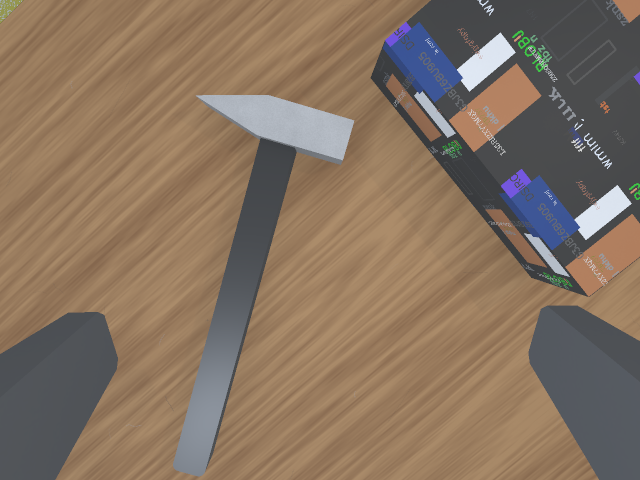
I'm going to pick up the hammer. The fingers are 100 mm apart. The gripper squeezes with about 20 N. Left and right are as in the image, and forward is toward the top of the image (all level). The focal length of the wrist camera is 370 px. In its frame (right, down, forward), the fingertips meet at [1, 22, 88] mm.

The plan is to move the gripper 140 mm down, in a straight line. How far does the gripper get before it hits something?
All the way

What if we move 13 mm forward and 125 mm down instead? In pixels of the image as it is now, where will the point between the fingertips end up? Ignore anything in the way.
[321, 236]

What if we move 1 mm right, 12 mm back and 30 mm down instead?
[326, 339]

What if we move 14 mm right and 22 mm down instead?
[370, 308]

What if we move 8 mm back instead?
[322, 368]
